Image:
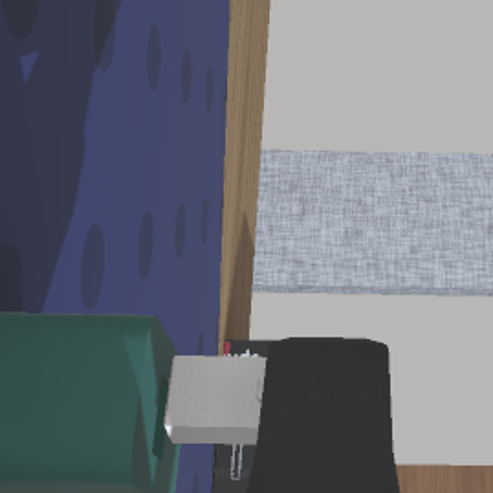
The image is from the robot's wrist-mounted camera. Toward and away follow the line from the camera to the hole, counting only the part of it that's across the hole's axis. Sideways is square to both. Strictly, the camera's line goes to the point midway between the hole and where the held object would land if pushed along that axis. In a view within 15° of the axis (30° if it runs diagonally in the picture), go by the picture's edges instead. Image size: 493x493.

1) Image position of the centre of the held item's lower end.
x=171, y=399

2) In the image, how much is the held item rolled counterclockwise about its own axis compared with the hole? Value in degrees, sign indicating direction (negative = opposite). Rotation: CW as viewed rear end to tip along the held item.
-7

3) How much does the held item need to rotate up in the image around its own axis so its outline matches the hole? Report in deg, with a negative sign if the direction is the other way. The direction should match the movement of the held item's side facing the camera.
-7

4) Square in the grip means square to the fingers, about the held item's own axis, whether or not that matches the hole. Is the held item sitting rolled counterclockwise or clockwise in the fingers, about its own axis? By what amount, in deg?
Counterclockwise, 22°

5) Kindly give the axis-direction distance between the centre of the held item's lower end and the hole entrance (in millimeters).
1.6 mm

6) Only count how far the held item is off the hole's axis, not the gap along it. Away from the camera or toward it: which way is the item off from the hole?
toward

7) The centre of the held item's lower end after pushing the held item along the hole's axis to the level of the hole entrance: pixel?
x=160, y=399

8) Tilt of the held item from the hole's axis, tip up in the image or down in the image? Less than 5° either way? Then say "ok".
ok

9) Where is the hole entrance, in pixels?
x=161, y=418

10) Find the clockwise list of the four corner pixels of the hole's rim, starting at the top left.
x=161, y=373, x=170, y=386, x=161, y=462, x=152, y=452

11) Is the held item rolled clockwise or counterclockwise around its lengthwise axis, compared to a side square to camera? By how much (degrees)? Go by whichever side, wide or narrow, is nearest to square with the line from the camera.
Clockwise, 19°

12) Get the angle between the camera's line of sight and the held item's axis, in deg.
80°

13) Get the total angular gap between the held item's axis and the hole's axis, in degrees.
0°
